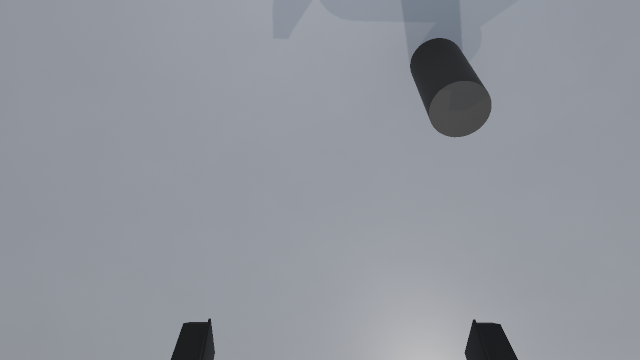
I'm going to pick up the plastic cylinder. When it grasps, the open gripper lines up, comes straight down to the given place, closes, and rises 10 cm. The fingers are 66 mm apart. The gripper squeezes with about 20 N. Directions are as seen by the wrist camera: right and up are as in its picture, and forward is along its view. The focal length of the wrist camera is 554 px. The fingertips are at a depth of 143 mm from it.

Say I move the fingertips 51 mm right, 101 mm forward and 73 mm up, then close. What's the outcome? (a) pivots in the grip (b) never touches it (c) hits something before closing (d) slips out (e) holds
e

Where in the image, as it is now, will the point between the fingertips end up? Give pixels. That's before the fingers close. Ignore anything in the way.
(448, 106)
